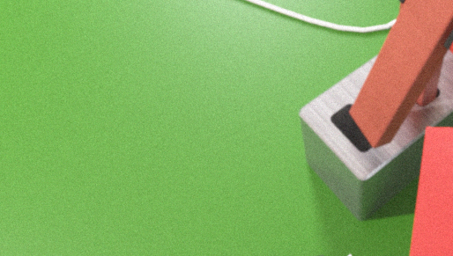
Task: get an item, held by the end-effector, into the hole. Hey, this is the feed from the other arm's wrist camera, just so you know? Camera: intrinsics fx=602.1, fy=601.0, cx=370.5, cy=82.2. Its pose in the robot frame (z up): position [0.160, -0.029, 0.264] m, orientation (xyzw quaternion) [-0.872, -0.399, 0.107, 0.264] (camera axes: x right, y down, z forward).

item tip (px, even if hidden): [369, 127]
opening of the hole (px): [356, 127]
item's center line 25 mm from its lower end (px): [392, 86]
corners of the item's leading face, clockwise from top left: [350, 113], [365, 108], [389, 142], [373, 147]
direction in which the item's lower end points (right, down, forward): [-0.33, 0.64, 0.69]
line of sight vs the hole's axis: 29°
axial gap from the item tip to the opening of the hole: 11.3 mm
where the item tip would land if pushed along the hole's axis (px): [369, 141]
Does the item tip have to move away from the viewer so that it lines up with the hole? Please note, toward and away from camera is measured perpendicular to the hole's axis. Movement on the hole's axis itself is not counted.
yes
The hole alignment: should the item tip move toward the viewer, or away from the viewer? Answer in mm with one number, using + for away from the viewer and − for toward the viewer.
6.1
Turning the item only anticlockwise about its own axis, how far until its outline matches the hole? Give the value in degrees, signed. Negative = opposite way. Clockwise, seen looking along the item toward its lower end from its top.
9
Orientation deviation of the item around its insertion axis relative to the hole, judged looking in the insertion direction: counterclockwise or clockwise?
clockwise
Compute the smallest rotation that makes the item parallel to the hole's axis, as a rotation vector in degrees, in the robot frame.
[20, -5, 0]
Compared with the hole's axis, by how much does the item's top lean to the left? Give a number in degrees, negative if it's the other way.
-18
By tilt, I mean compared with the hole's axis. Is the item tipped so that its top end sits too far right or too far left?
right
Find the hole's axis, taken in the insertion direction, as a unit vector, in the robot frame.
[0.00, 0.00, -1.00]
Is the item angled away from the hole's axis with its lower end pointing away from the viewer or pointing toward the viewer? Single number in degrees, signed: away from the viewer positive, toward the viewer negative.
-10
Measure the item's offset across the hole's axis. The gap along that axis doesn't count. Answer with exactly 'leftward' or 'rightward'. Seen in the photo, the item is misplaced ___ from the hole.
rightward
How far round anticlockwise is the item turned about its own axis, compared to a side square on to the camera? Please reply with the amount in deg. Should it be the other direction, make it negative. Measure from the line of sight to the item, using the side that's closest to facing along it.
-33
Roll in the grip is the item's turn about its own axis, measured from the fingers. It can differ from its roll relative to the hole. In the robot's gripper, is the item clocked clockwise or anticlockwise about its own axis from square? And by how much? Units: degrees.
clockwise, 8°
